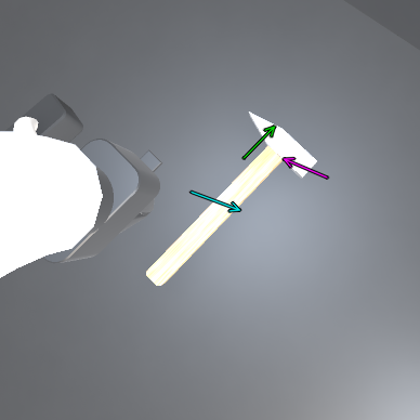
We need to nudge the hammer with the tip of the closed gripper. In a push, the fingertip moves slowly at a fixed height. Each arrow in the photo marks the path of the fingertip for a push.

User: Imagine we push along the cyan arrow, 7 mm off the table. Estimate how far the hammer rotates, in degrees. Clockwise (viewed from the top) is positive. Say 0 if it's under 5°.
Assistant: -25
